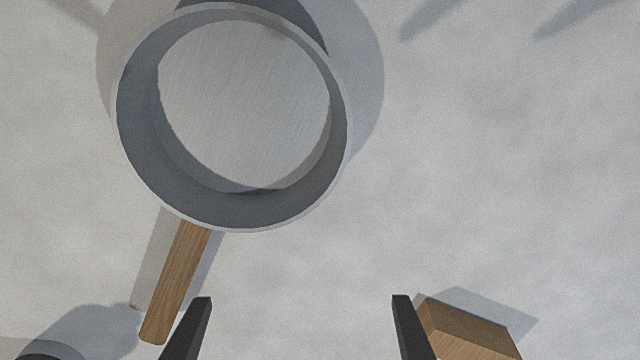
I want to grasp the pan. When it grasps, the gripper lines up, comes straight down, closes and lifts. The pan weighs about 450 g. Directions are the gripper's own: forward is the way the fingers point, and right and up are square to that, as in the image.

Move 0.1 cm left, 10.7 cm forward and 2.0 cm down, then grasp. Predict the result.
The fingers miss it, and close on air.
